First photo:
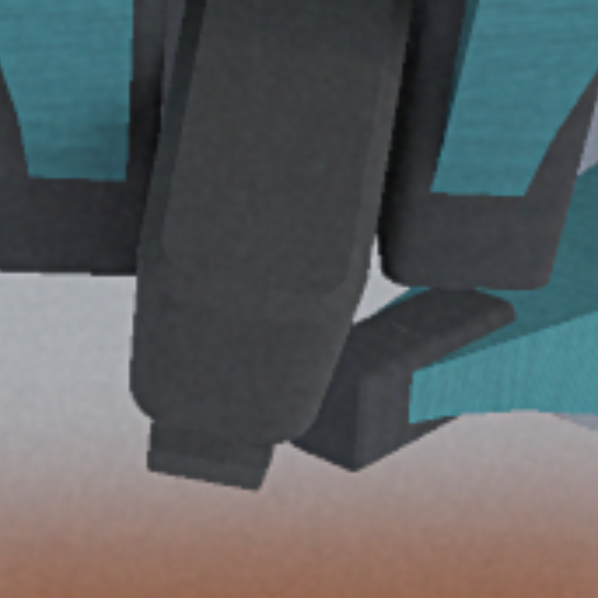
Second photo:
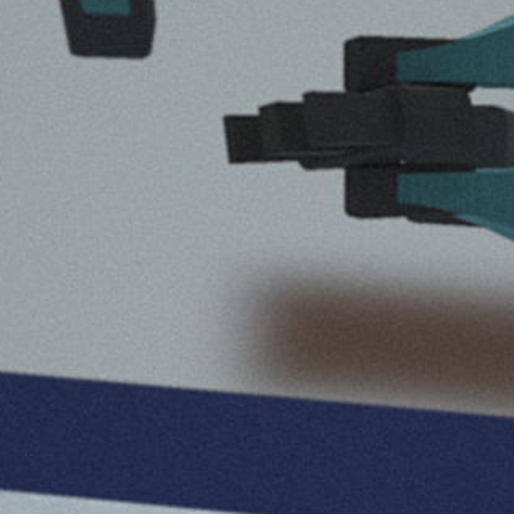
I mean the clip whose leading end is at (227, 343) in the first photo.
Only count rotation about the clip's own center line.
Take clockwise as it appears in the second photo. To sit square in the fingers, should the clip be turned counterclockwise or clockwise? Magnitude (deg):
clockwise, 9°
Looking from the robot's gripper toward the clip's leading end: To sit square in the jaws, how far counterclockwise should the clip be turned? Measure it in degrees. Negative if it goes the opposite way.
9
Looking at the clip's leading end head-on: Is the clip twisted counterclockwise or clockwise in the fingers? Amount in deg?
counterclockwise, 9°
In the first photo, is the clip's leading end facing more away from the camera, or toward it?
away
